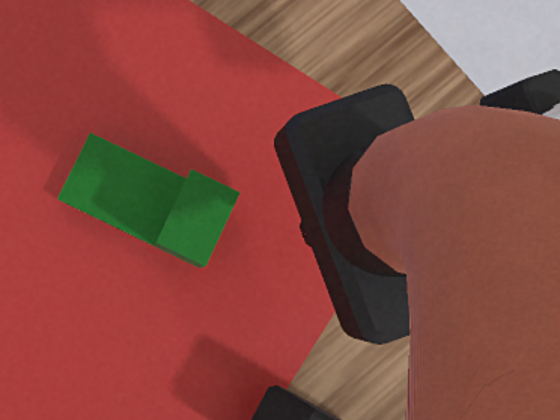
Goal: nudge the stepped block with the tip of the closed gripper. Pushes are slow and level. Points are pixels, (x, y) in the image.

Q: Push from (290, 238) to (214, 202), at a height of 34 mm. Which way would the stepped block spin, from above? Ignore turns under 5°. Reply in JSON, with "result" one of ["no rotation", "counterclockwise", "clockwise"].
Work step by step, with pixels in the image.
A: In the image, it goes mostly left.
The center of mass is at (171, 210).
The push's line passes above the center of mass.
Pushing left, above the center of mass, turns it counterclockwise.
Answer: {"result": "counterclockwise"}
